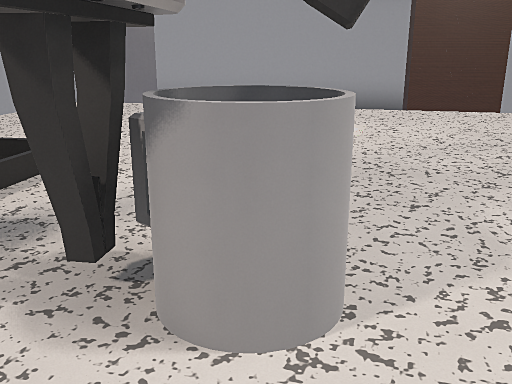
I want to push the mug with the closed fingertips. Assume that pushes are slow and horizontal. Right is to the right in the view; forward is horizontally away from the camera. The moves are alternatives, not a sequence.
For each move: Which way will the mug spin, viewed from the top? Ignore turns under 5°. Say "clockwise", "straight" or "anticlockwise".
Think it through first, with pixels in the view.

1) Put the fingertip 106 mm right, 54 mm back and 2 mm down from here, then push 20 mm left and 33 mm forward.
Center of mass: (237, 213)
Path: (370, 326) to (298, 280)
Looking along the push, its line passes 13 mm right of the center of mass.
Pushing on the right turns it counterclockwise.
Answer: anticlockwise

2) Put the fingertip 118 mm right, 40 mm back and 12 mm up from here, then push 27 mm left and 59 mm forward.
Center of mass: (237, 213)
Path: (396, 268) to (300, 212)
Looking along the push, its line passes 37 mm right of the center of mass.
Pushing on the right turns it counterclockwise.
Answer: anticlockwise
